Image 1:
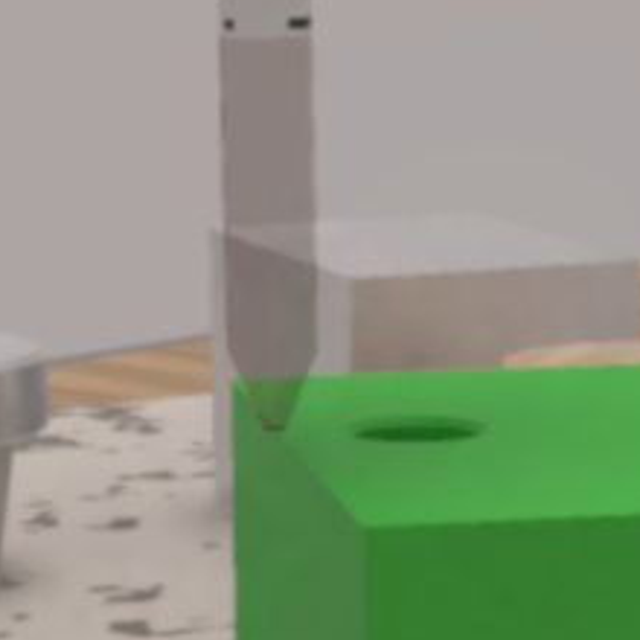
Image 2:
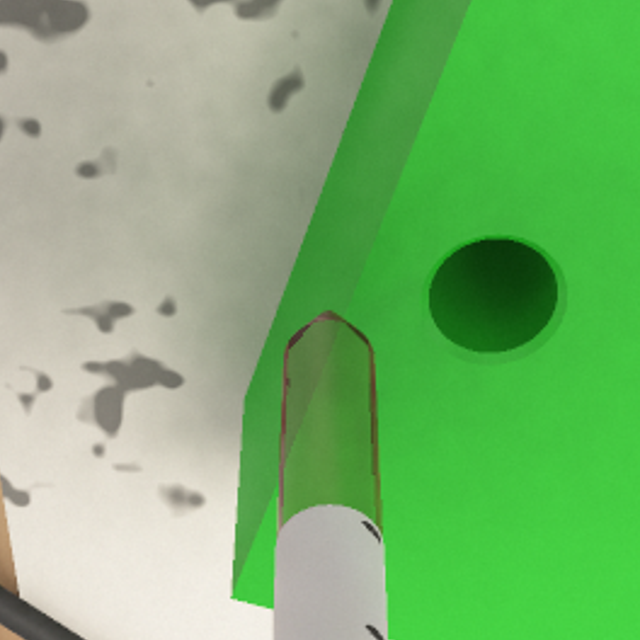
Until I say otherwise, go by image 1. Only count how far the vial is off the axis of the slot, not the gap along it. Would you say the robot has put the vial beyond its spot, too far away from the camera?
No
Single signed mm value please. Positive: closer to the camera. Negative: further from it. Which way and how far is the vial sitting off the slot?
8
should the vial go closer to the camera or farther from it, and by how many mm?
farther from the camera, 8 mm
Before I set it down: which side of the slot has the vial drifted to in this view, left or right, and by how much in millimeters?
Left, 13 millimeters
